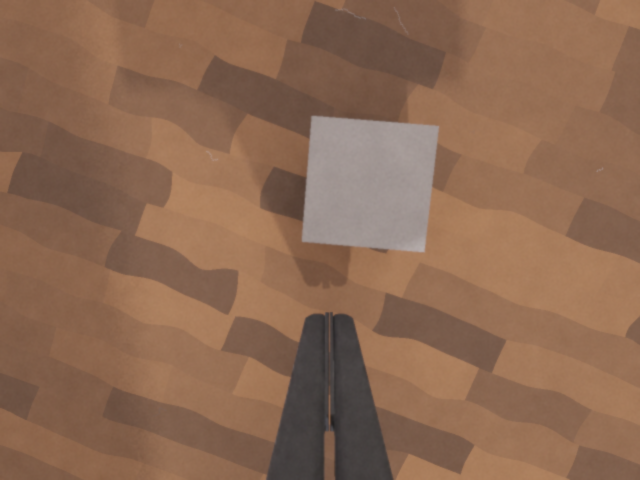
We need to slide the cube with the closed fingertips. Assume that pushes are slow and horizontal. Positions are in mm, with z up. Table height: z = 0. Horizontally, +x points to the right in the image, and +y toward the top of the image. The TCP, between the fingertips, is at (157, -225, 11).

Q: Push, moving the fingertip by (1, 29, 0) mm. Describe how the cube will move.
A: It slides, and turns clockwise by about 10° (seen from above).
